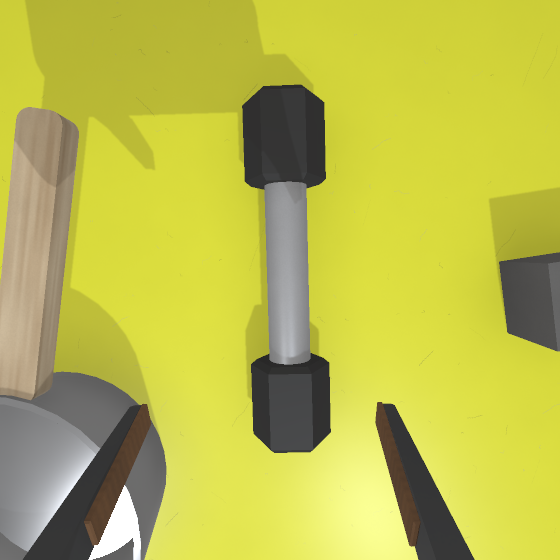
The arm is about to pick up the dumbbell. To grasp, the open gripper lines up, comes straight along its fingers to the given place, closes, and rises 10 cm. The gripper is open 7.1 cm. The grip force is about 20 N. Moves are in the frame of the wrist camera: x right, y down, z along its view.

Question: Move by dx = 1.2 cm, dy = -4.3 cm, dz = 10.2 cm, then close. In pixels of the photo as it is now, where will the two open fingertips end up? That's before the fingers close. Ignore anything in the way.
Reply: [229, 278] and [352, 276]

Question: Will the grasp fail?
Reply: No.

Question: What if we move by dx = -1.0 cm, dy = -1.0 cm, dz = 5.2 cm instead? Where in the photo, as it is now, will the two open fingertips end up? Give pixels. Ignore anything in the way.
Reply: [167, 350] and [324, 348]

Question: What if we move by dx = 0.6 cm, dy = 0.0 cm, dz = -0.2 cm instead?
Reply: [167, 415] and [398, 414]

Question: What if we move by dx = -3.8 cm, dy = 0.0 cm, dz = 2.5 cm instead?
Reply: [72, 390] and [257, 388]

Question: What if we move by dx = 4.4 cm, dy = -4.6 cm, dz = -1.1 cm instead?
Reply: [291, 266] and [544, 262]
